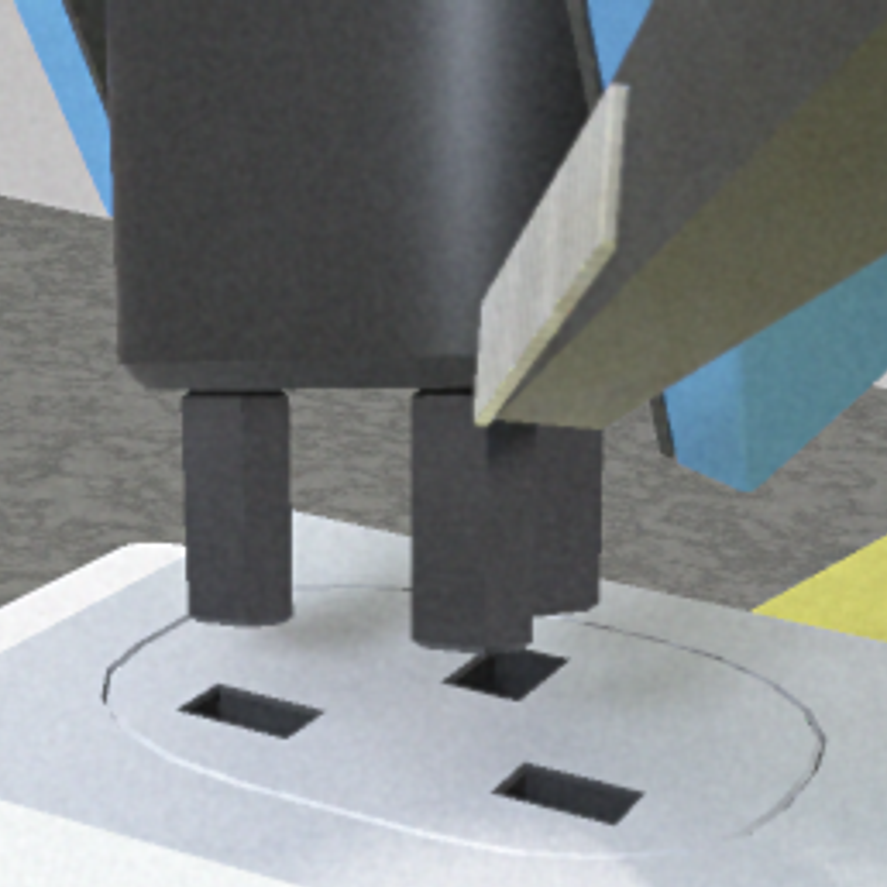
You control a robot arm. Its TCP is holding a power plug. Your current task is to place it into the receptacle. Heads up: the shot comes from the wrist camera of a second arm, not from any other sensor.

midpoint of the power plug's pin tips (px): (457, 622)
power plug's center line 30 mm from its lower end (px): (459, 133)
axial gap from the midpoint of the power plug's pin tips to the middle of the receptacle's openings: 5 mm
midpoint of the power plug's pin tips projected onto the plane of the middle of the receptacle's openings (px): (449, 695)

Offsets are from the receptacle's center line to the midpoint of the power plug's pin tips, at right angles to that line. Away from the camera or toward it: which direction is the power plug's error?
Away from the camera.

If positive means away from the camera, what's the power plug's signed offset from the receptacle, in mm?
+1 mm

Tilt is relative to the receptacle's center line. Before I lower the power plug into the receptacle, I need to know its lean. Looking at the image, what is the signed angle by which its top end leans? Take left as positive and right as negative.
6.3°

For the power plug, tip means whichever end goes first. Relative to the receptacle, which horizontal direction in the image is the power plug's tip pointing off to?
Right

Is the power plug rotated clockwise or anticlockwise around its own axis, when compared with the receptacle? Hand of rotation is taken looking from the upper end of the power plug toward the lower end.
clockwise

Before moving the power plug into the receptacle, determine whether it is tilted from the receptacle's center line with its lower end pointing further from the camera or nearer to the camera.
nearer

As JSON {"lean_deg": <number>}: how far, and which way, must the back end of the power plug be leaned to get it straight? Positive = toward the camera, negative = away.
{"lean_deg": 13.3}
